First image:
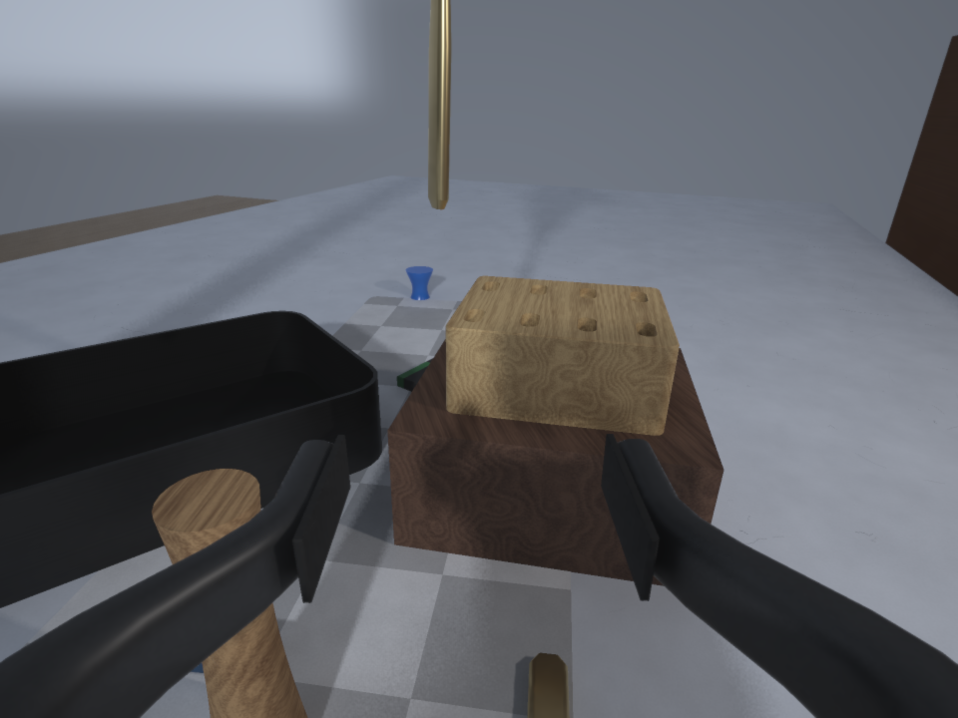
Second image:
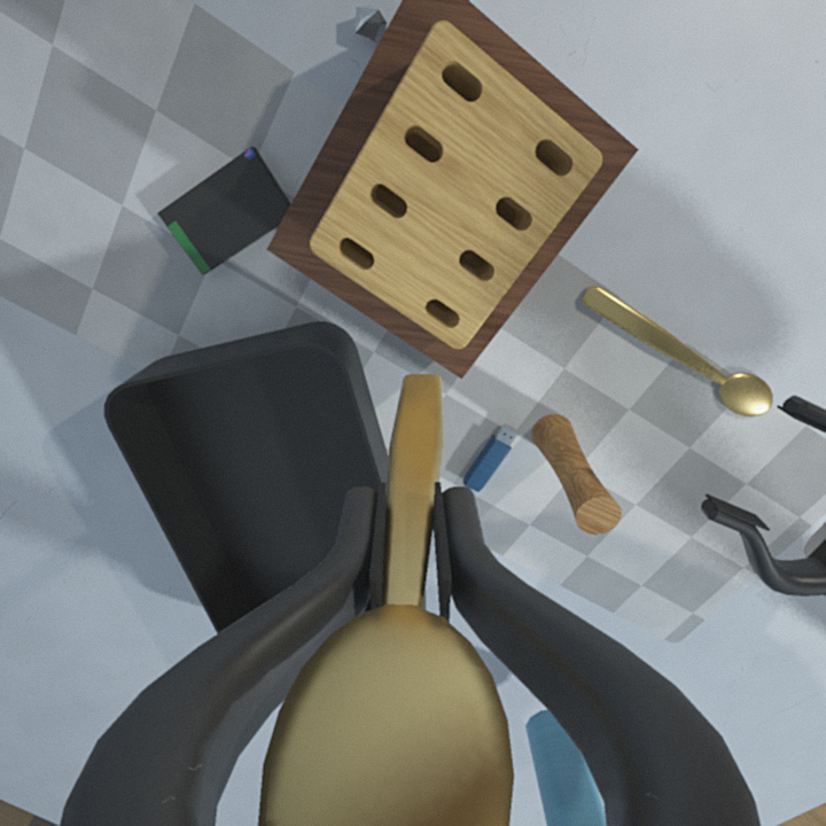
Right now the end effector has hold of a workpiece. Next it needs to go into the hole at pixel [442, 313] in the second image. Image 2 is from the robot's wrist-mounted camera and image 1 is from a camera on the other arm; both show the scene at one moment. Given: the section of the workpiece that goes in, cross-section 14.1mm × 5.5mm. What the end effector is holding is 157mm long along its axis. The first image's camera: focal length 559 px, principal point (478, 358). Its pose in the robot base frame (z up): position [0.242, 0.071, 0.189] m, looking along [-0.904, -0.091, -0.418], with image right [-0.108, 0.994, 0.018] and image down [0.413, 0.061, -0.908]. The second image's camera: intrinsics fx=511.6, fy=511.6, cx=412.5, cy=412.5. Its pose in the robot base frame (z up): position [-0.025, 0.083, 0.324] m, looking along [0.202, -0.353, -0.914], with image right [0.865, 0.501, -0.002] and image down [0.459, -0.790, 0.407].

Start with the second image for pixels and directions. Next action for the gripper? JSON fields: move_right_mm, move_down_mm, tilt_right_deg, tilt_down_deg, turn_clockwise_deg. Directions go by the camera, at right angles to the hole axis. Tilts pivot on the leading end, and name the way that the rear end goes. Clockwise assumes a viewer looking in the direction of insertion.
{"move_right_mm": 9.2, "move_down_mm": -13.1, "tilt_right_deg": 2, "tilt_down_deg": 2, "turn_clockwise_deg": 34}
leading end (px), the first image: (438, 208)
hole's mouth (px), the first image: (474, 315)
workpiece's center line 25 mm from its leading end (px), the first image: (438, 143)
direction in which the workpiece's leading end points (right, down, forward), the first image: [-0.04, 0.93, 0.37]
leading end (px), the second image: (422, 378)
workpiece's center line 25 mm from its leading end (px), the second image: (420, 402)
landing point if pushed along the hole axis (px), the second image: (421, 343)
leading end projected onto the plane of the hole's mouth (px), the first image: (439, 312)

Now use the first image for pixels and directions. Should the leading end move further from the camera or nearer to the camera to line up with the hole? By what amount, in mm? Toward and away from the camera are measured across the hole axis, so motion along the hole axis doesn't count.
3.7 mm nearer

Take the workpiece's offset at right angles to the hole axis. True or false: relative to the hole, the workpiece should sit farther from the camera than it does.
False

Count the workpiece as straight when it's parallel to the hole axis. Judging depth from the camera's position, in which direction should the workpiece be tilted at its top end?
Toward the camera's position

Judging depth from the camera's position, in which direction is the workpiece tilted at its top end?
Away from the camera's position
